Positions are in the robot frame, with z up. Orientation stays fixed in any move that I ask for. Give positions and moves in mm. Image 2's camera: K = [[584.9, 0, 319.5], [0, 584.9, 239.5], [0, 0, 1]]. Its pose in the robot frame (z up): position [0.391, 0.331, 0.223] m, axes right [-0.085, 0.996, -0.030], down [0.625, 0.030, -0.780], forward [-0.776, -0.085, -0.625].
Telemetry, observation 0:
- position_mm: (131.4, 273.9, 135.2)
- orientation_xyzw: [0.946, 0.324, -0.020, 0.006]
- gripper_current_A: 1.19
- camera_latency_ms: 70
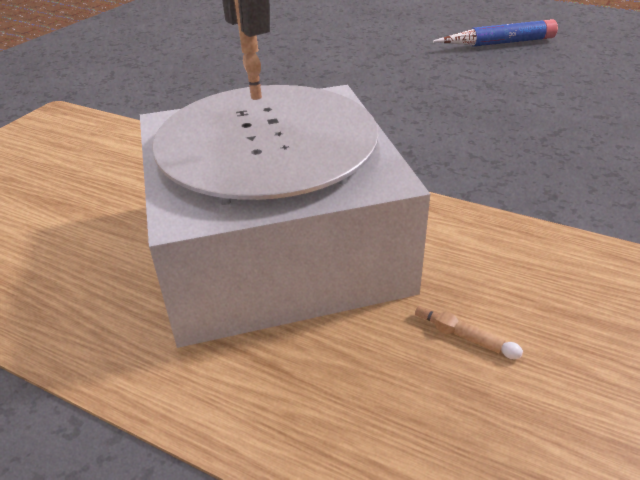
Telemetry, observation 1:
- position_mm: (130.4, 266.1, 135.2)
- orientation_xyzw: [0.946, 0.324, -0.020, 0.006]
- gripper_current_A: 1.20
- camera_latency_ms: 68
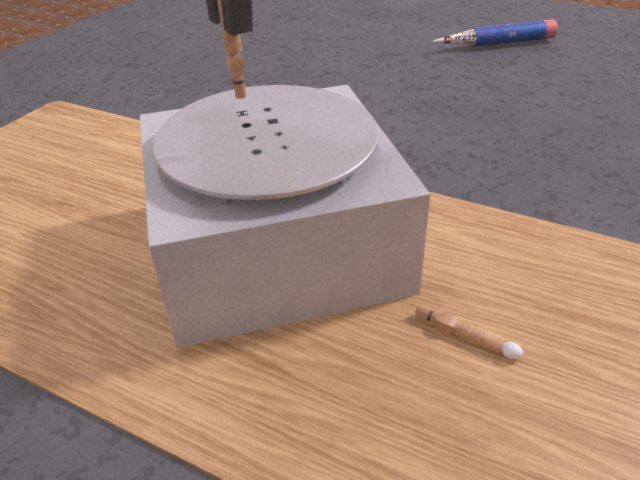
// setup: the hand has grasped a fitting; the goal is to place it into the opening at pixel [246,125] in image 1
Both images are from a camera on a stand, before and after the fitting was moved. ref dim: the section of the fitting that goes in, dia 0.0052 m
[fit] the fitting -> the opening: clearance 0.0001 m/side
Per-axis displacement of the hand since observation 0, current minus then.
(-1.0, -7.8, 0.0)

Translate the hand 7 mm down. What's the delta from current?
(0.0, 0.0, -7.0)
